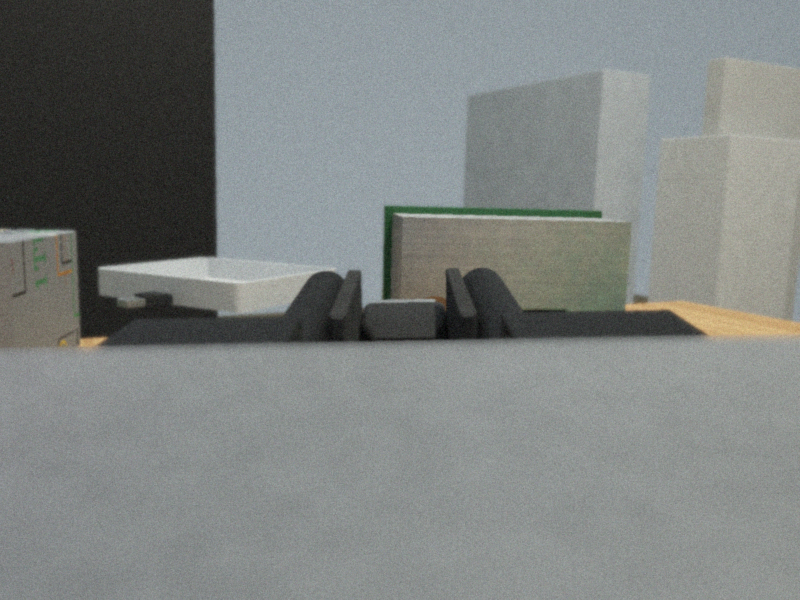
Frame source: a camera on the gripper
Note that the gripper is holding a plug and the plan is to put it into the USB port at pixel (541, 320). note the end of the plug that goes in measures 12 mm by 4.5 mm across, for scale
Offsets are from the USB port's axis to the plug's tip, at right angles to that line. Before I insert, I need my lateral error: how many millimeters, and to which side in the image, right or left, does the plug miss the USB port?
37.4 mm, left
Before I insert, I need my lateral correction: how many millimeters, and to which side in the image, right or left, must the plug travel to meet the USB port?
37.4 mm, right
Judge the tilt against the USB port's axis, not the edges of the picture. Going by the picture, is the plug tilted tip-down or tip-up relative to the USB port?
tip-up
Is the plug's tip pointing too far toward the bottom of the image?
No
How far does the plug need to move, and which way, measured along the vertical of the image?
8.4 mm toward the bottom
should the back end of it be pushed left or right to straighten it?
right
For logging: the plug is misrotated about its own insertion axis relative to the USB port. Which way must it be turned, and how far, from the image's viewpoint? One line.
clockwise 3 degrees
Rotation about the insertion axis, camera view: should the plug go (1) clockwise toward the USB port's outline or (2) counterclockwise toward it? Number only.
1
